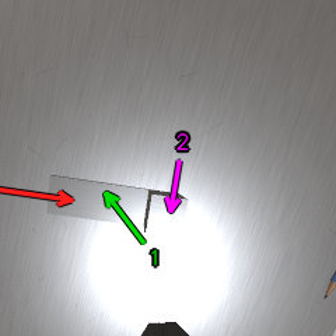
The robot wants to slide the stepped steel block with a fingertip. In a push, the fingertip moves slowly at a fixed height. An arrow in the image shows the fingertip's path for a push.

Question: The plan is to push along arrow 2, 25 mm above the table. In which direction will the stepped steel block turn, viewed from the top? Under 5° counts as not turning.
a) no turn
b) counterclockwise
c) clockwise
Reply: c
